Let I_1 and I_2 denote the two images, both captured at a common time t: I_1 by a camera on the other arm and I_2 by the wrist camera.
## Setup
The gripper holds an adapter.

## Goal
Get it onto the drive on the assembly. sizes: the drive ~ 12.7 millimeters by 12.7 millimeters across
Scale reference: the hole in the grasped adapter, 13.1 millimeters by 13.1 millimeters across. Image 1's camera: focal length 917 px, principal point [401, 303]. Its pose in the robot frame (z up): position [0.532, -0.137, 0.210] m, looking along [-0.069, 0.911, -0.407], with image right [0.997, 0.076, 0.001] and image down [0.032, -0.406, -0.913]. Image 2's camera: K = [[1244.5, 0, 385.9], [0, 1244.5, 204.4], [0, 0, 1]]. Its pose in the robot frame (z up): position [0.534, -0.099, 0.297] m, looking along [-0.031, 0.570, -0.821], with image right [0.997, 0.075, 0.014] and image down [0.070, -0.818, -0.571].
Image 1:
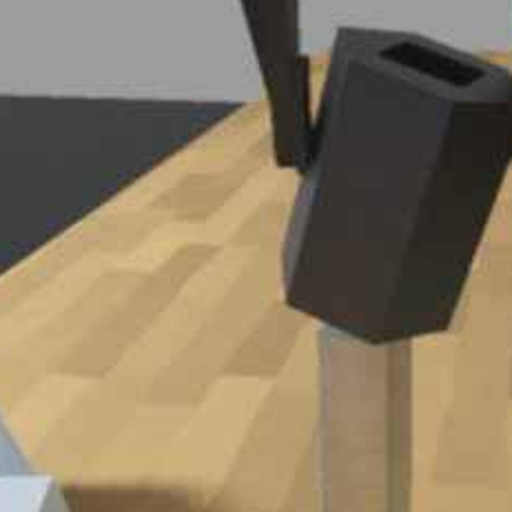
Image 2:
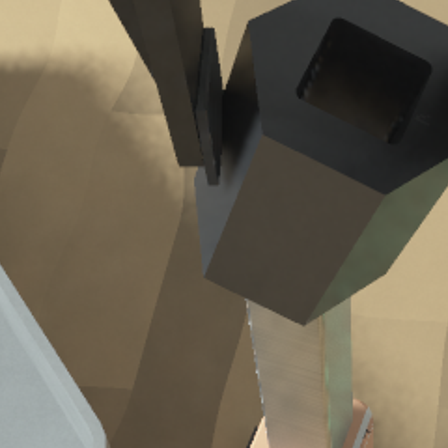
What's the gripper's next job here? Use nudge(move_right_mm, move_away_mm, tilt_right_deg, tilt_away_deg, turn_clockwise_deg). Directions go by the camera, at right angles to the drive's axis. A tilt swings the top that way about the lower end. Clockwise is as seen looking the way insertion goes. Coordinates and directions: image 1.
nudge(0.4, 1.8, -16, 7, -2)
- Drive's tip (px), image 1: [365, 323]
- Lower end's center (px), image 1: [362, 293]
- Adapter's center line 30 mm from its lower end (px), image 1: [416, 118]
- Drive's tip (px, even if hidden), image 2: [295, 241]
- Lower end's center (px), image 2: [290, 228]
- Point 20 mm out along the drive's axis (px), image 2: [288, 158]
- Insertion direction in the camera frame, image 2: [-0.01, 0.57, 0.82]
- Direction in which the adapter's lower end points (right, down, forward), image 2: [-0.29, 0.46, 0.84]
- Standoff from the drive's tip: 6 mm
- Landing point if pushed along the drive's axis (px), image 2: [292, 251]
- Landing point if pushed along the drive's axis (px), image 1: [362, 328]
